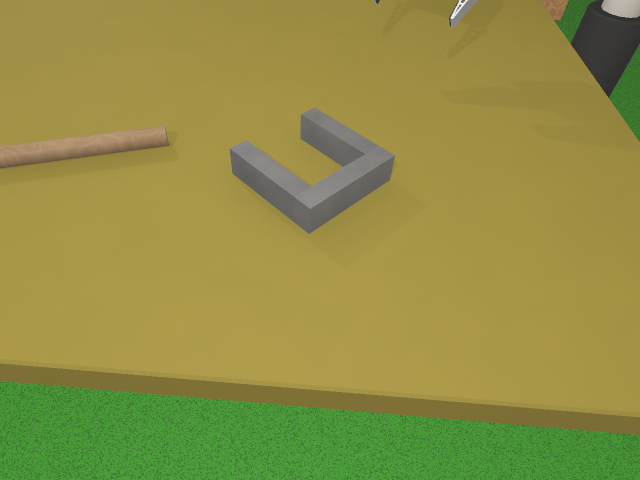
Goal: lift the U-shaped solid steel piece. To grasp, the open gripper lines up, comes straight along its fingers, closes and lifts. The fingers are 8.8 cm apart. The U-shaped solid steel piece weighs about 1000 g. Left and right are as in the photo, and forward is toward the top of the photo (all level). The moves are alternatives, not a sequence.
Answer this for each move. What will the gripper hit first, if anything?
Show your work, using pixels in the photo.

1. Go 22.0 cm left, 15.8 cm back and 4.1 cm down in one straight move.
Path of the gripper's tip: (411, 10) to (179, 116)
Height above the table: 7.5 cm to 3.5 cm
Nothing is in the way.
Answer: Nothing

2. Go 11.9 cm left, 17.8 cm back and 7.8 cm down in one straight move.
Path of the gripper's tip: (411, 10) to (293, 168)
Height above the table: 7.5 cm to -0.3 cm
After 17.4 cm, a finger hits the U-shaped solid steel piece at (362, 141).
Answer: The U-shaped solid steel piece

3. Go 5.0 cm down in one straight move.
Path of the gripper's tip: (411, 10) to (402, 56)
Height above the table: 7.5 cm to 2.5 cm
Nothing is in the way.
Answer: Nothing
